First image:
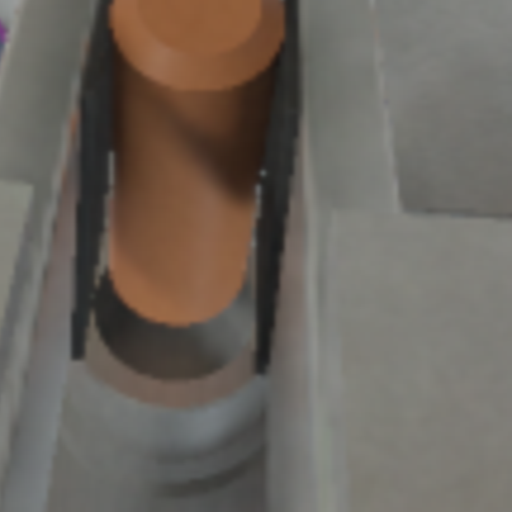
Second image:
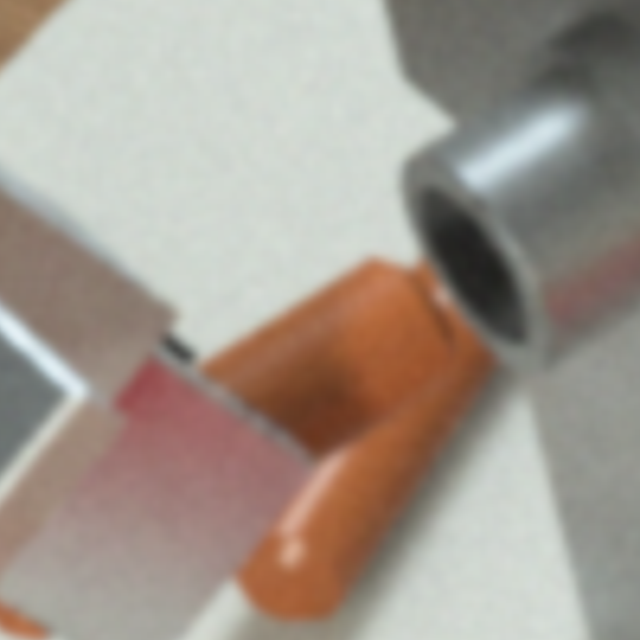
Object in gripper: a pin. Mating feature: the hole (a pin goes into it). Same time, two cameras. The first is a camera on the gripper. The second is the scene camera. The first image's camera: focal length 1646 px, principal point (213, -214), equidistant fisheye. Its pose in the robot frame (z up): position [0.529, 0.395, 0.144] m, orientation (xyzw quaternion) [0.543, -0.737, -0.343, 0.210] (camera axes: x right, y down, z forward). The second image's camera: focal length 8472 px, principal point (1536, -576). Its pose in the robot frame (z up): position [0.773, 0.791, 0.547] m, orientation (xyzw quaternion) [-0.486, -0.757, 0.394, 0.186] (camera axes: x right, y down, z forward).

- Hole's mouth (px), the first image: (174, 307)
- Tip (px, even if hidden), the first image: (177, 271)
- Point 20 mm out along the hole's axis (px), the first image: (183, 206)
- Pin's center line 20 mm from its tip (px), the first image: (186, 163)
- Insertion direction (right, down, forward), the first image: [-0.05, 0.67, 0.74]
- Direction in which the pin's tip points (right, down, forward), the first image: [-0.05, 0.67, 0.74]
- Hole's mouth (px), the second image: (473, 266)
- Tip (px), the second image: (425, 309)
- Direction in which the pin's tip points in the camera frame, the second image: [0.75, -0.47, 0.46]
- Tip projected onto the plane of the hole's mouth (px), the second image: (476, 277)
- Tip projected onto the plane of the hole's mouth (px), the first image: (175, 294)

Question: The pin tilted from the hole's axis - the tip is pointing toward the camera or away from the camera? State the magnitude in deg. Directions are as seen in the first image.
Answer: 0°

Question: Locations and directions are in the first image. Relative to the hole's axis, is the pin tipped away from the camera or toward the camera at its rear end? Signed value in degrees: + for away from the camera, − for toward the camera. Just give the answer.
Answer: 0
